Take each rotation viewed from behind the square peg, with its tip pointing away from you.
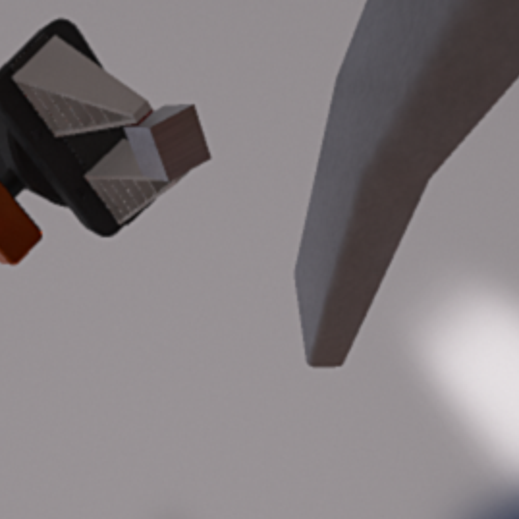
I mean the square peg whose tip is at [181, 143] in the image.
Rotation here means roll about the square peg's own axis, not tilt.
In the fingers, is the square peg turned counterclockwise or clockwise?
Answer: counterclockwise
